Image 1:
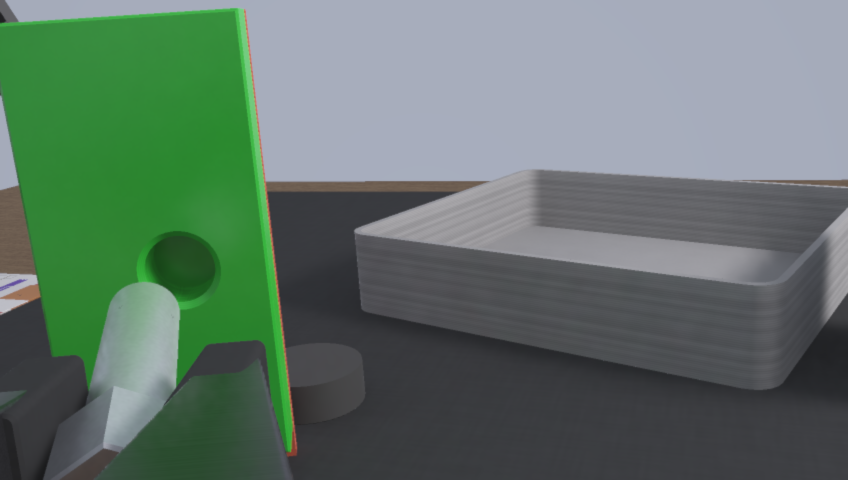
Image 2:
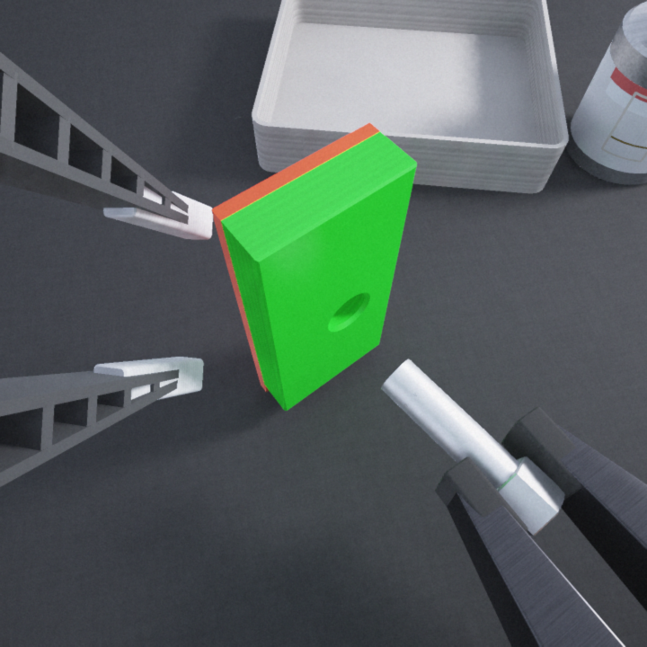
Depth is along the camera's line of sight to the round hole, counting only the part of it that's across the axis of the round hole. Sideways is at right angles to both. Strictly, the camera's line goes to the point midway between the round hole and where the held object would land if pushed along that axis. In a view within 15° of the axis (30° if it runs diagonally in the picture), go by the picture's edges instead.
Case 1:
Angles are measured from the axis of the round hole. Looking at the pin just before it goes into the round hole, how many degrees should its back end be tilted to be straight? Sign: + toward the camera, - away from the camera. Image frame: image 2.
+8.2°
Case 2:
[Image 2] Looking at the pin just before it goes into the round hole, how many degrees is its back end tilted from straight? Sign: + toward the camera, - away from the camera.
-8.2°
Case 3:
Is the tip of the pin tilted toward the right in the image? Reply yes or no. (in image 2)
no
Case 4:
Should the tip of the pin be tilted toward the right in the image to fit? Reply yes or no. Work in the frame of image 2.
yes
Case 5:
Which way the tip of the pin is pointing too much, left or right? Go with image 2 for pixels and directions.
It points too much to the left.
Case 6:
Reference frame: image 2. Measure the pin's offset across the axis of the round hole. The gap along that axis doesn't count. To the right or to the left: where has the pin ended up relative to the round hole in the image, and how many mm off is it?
To the left, 2.6 mm
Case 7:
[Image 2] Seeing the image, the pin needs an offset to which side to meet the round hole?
The right
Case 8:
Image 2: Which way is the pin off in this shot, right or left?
It's off to the left.
